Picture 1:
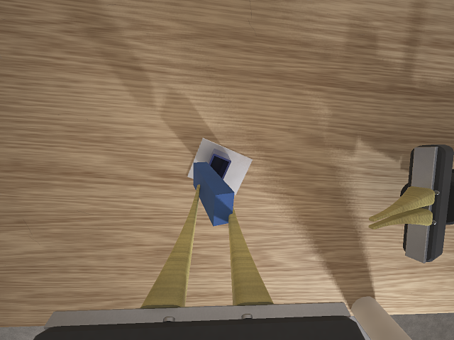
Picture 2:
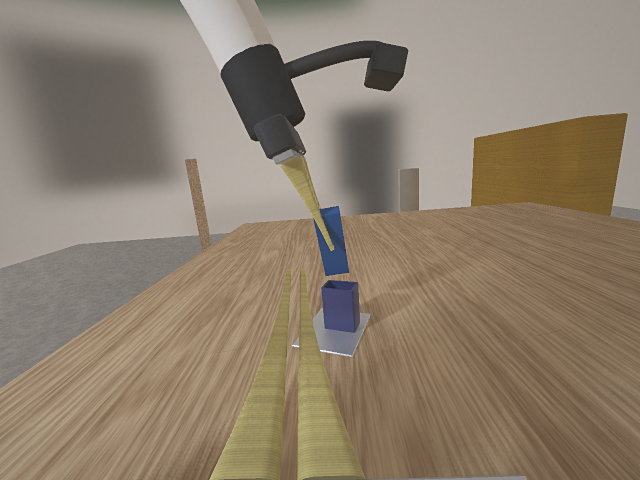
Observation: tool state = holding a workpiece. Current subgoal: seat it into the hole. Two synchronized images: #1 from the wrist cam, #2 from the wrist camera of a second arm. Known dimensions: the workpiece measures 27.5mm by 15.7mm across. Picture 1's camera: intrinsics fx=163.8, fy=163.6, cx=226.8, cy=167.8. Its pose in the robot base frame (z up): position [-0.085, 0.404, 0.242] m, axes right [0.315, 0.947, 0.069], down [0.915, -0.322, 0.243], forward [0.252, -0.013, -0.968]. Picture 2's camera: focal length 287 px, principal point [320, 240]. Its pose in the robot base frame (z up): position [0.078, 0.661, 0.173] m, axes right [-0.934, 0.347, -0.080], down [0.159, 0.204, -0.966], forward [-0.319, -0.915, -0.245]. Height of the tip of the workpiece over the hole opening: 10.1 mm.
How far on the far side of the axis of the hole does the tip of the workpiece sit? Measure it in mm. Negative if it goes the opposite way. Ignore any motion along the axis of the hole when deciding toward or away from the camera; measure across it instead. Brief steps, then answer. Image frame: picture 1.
Picture 1: leading end at [199, 173], hole at [216, 170]
Picture 2: leading end at [336, 270], hole at [339, 285]
Let g be the gap along the axis, d the offset away from picture 1's camera, and s the offset to the right in picture 1
s ≈ -19.7 mm
In picture 1 it looks 3.0 mm out along the axis: 0.25 g + 0.95 d + 0.18 s = 3.0
In picture 2 it looks 17.2 mm out along the axis: 0.92 g + 0.04 d - 0.39 s = 17.2
Solving: g = 10.2 mm, d = 4.2 mm
Answer: 4.2
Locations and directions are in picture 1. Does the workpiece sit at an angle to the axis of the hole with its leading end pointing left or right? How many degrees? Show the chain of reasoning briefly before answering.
Leading end at [199, 173]
50 mm back along its center line: [212, 192]
If it were straight, that would be at [194, 188]
The difference has a component of 18.5 px right
At about 1.12 px/mm, that's 18.5 / 1.12 = 16.5 mm
Its tail end leans asin(16.5 / 50) = 19° that way, so its leading end points left
Answer: 19 degrees left
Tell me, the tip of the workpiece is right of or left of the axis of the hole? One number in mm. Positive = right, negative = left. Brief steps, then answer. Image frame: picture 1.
Leading end at [199, 173], hole at [216, 170]
Gap along the axis ≈ 10.1 mm
Pushed straight in, it lands at [200, 171]
Its miss has a component of 16.0 px left
Scale that way ≈ 0.81 px/mm
Offset = 16.0 / 0.81 = 19.8 mm
Answer: -19.8
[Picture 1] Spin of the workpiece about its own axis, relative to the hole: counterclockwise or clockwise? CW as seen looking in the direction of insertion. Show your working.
Across its leading end, its midline runs from [193, 173] to [206, 172]
Matched to the hole, that would run from [193, 171] to [205, 175]
So it's rolled about 21° counterclockwise
Answer: Counterclockwise
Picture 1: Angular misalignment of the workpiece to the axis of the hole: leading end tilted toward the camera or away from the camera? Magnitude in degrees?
3 degrees toward
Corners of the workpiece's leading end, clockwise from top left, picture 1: [193, 162], [206, 161], [205, 183], [193, 184]
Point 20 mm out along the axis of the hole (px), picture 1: [217, 174]
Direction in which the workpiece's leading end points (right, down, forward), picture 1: [-0.38, -0.33, 0.86]
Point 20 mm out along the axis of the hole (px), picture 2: [338, 268]
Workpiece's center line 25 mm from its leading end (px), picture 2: [333, 253]
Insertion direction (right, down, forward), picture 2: [0.08, 0.97, 0.25]
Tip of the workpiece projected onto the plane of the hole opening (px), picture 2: [337, 278]
